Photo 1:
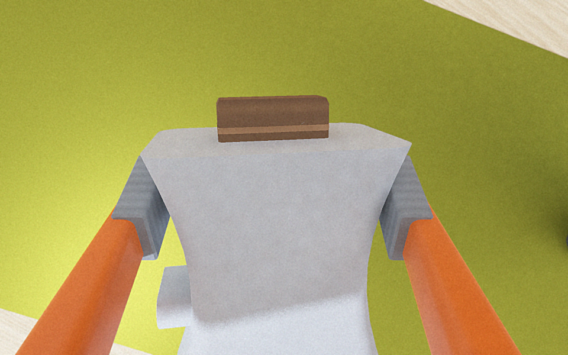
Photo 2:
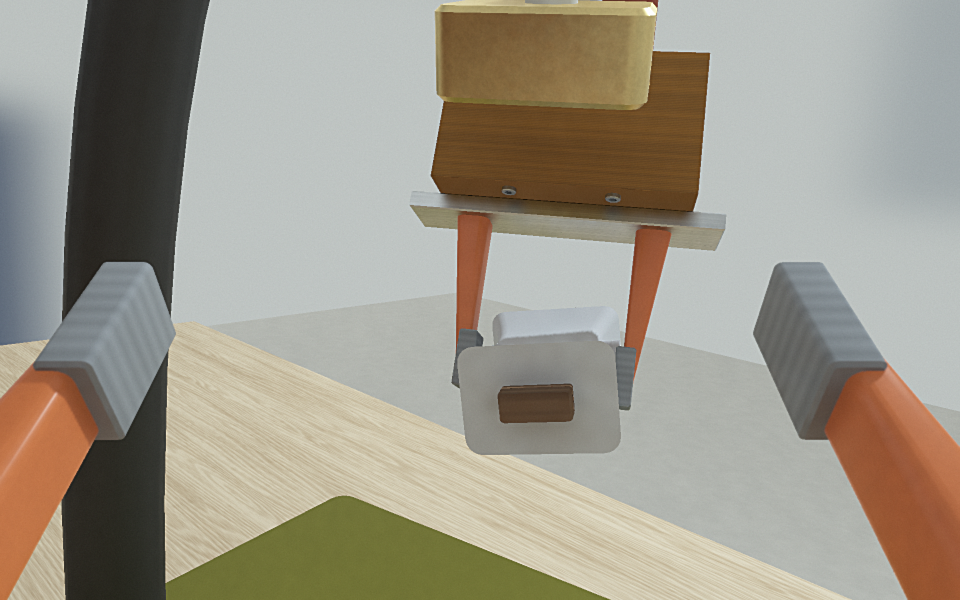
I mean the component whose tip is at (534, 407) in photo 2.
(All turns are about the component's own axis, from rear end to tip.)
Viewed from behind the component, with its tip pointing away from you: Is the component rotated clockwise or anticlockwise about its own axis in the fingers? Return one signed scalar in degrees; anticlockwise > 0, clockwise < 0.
-9.4
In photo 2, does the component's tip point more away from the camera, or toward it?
Toward
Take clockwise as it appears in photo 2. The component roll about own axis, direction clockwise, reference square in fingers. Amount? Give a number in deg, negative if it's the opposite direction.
-9.4
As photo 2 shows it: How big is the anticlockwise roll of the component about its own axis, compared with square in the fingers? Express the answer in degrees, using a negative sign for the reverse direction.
9.4
